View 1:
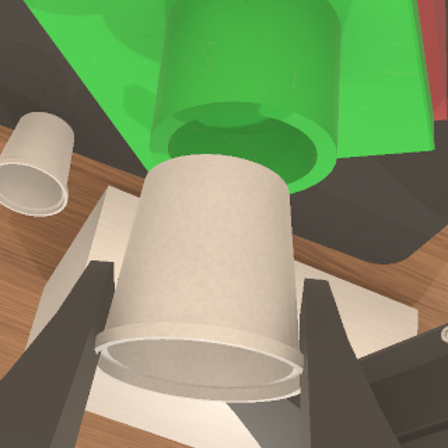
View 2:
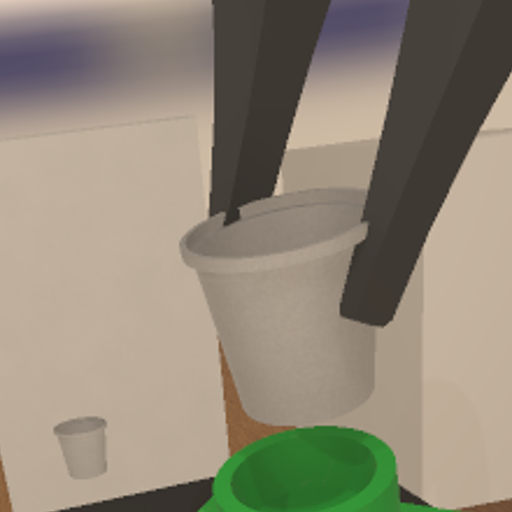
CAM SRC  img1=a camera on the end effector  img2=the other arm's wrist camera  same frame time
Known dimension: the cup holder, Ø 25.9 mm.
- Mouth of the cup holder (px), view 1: [241, 154]
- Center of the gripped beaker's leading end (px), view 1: [216, 191]
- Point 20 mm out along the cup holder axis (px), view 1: [232, 259]
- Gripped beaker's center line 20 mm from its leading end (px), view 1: [204, 307]
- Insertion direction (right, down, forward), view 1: [0.12, -0.90, 0.41]
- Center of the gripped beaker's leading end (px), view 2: [307, 392]
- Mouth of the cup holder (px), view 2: [302, 472]
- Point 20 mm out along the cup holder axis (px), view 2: [284, 370]
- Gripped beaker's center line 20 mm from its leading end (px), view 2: [290, 284]
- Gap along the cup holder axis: 11.5 mm
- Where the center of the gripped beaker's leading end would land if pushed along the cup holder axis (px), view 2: [316, 448]
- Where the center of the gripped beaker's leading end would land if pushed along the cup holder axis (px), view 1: [222, 130]
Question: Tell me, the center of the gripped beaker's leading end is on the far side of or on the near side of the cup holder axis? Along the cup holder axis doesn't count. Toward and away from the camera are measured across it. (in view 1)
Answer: Near side
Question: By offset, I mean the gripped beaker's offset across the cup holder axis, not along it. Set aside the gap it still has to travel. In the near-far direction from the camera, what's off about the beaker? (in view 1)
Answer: It's too near the camera.
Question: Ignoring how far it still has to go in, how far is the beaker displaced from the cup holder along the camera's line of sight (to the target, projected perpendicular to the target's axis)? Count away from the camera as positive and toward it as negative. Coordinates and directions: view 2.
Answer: +7.5 mm
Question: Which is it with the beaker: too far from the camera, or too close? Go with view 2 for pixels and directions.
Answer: Too far from the camera, 7.5 mm.
